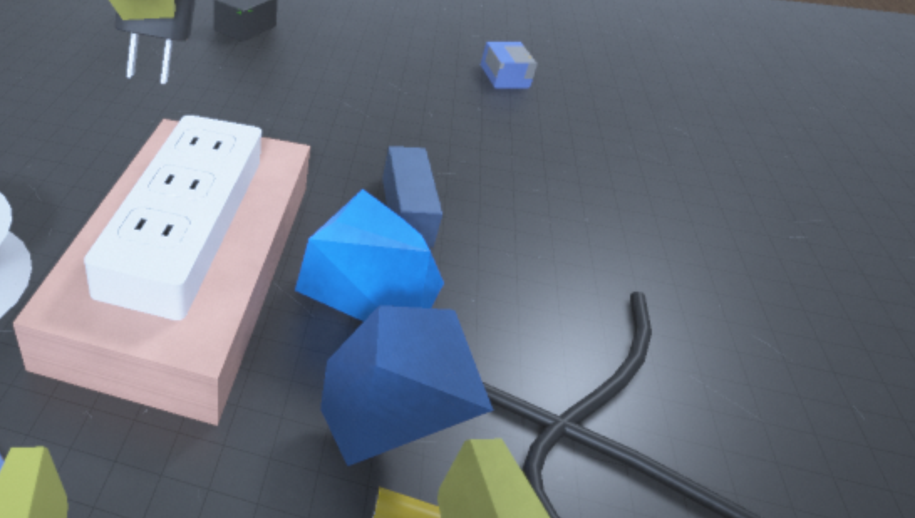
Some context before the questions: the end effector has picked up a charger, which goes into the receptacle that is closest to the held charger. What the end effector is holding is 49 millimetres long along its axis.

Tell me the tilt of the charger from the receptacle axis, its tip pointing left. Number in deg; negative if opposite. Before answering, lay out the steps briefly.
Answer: Tip at (147, 79)
20 mm back along its center line: (154, 24)
If it were straight, that would be at (143, 29)
The difference has a component of 10.8 px right
At about 2.81 px/mm, that's 10.8 / 2.81 = 3.8 mm
Its top leans asin(3.8 / 20) = 11° that way, so its tip points left
Answer: 11
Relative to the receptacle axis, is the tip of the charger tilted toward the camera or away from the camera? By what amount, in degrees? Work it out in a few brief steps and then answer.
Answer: If it were straight, the charger would be seen about 61° from end-on
It's seen about 79° from end-on
Its top leans 79 - 61 = 18° away from the camera, so its tip points toward the camera
Answer: 18 deg toward
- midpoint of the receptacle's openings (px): (154, 227)
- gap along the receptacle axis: 72.9 mm
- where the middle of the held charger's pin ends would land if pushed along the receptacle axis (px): (157, 227)
